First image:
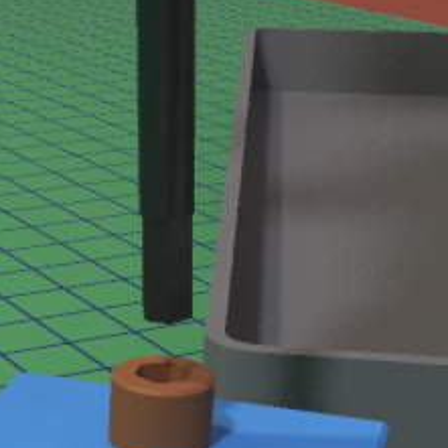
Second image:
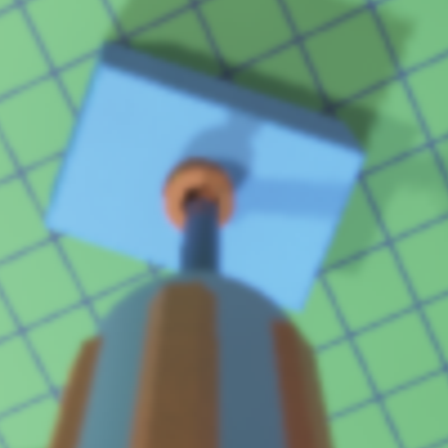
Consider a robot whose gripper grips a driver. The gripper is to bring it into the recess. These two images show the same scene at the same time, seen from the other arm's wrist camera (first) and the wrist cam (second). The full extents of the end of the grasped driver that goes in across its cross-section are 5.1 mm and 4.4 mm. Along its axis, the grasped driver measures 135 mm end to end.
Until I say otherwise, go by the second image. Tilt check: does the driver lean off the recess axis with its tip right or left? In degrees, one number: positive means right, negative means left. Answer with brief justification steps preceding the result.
Tip at (202, 214)
50 mm back along its center line: (198, 333)
If it were straight, that would be at (229, 343)
The difference has a component of 28.4 px left
At about 9.95 px/mm, that's 28.4 / 9.95 = 2.9 mm
Its rear end leans asin(2.9 / 50) = 3° that way, so its tip points right
Final answer: 3

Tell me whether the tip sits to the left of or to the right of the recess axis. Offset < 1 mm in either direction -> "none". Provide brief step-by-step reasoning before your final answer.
Tip at (202, 214), recess at (199, 203)
Gap along the axis ≈ 5.6 mm
Pushed straight in, it lands at (199, 203)
Its miss has a component of 0.1 px right
Scale that way ≈ 7.32 px/mm
Offset = 0.1 / 7.32 = 0.0 mm
Final answer: none

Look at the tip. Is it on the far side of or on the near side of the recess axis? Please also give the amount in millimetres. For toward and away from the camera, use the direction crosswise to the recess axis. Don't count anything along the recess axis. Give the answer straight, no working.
0.0 mm

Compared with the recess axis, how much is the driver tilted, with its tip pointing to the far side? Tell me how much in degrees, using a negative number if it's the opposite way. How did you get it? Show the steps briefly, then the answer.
If it were straight, the driver would be seen about 16° from end-on
It's seen about 14° from end-on
Its rear end leans 16 - 14 = 2° to the near side, so its tip points to the far side
Final answer: 2

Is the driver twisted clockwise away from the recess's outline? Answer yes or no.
No

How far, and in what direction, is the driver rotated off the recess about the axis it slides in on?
18 degrees counterclockwise

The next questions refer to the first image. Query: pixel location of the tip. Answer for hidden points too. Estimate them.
(167, 316)

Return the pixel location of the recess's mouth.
(163, 372)

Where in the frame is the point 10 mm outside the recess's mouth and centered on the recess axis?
(169, 272)

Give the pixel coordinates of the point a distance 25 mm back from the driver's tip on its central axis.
(165, 44)

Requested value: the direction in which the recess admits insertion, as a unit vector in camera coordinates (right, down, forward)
[0.01, 0.90, 0.43]

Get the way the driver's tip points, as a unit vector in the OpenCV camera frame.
[0.07, 0.91, 0.41]

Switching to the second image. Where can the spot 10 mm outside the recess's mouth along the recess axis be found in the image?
(203, 222)

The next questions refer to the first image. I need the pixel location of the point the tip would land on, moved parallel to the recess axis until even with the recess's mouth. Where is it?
(163, 372)
